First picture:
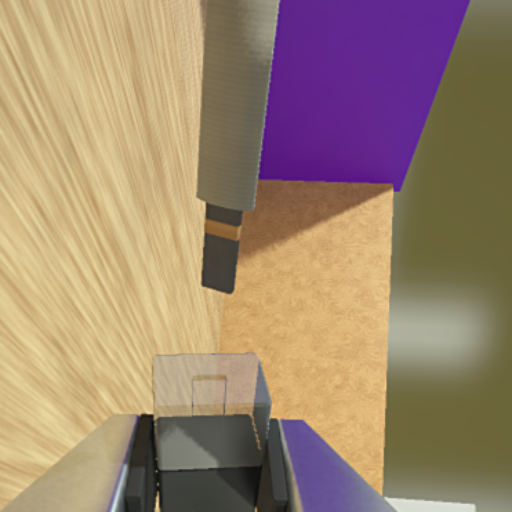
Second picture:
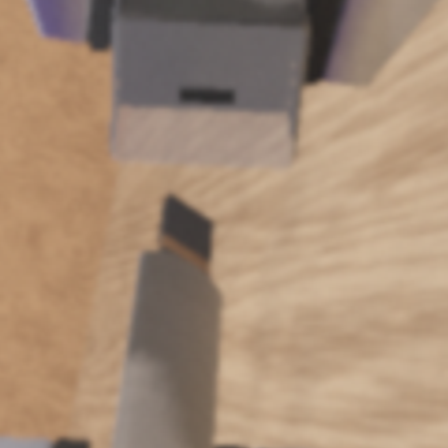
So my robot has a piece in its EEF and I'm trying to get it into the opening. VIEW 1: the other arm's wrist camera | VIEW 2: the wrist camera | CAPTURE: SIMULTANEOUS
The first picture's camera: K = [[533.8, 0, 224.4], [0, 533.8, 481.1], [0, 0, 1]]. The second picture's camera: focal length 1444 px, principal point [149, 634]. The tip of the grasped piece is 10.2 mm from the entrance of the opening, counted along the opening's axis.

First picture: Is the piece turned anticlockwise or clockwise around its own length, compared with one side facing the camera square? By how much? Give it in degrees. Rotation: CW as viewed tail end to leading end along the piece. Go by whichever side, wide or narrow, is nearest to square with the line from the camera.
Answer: Clockwise, 23°
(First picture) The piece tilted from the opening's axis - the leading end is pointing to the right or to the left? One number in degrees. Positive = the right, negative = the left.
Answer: -2
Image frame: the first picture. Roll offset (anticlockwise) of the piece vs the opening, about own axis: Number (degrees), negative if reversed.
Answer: -31
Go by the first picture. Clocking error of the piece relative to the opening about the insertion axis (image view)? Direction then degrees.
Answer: CW 31 deg
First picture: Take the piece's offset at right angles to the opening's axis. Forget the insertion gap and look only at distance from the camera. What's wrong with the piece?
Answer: Too far from the camera.
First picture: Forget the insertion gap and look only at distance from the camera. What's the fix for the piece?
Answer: Move it toward the camera.
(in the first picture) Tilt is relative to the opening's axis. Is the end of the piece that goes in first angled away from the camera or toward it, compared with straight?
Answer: toward
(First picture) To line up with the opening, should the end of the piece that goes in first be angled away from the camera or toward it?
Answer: away
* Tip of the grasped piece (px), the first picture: [217, 289]
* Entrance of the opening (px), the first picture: [209, 377]
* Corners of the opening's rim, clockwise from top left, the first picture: [192, 375], [225, 374], [226, 379], [193, 380]
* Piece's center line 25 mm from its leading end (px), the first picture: [238, 42]
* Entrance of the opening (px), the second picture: [207, 95]
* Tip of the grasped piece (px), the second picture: [188, 210]
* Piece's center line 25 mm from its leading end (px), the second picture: [170, 392]
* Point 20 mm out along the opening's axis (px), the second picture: [207, 207]
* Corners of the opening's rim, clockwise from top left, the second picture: [179, 86], [235, 89], [234, 105], [178, 102]
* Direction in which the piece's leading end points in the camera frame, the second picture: [0.07, -0.69, 0.72]
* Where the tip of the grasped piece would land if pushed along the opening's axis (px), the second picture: [189, 155]
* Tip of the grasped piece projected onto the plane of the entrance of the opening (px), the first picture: [214, 356]
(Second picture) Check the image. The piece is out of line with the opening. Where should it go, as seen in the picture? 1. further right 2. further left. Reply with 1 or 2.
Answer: 1
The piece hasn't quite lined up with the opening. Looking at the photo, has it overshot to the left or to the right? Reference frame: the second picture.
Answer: It has overshot to the left.
